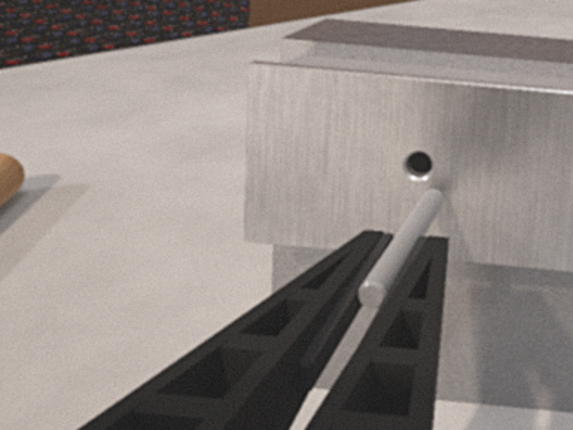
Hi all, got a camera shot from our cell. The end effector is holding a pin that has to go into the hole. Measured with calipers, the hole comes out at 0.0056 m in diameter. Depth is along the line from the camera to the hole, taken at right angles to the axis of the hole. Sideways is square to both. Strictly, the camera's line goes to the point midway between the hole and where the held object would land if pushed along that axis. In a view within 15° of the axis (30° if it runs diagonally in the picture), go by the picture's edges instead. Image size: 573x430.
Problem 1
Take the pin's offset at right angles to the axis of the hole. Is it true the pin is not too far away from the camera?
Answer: No
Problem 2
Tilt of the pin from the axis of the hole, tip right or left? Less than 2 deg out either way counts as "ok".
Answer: ok
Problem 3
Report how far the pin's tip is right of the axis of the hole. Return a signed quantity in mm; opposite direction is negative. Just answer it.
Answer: +6.5
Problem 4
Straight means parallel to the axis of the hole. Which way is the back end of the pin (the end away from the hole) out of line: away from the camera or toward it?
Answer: Toward it
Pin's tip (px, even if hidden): [434, 198]
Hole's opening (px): [418, 165]
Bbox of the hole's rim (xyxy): [405, 152, 431, 178]
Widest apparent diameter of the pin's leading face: 17 px
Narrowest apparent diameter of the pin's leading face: 17 px
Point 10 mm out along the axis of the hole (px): [401, 188]
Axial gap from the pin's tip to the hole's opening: 2.0 mm
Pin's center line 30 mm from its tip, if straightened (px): [378, 292]
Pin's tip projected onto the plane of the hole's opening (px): [437, 194]
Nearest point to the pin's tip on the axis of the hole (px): [415, 170]
